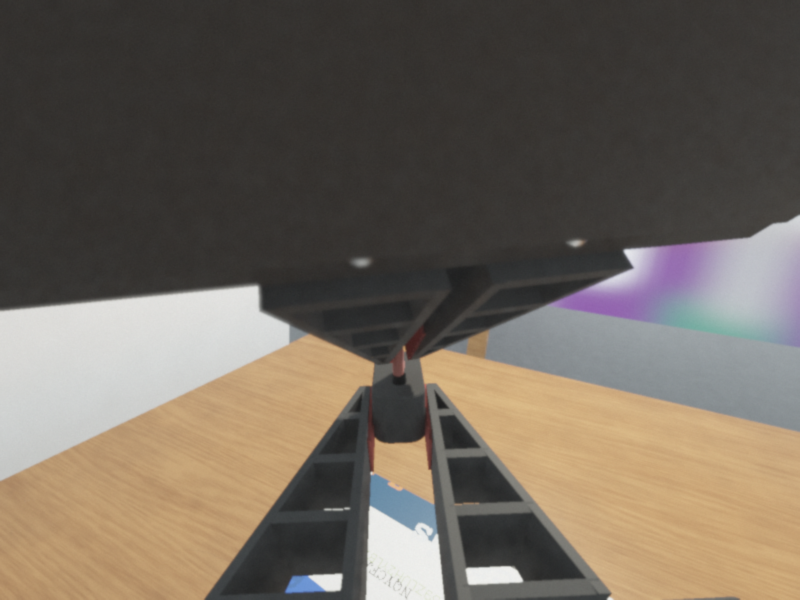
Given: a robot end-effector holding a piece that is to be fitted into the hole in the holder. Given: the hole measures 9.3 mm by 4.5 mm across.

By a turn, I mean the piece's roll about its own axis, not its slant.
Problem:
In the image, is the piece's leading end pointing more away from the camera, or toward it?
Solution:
away
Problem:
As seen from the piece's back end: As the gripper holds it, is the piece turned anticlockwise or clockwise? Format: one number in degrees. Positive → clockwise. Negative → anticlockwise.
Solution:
20.2
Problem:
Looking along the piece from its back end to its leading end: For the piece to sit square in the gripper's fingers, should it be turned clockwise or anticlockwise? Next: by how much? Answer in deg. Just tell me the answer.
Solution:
anticlockwise, 20.2 degrees
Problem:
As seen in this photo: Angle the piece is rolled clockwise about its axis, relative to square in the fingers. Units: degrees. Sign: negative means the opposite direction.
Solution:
20.2
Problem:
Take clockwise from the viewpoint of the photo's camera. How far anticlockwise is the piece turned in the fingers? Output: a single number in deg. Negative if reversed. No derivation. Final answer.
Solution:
-20.2
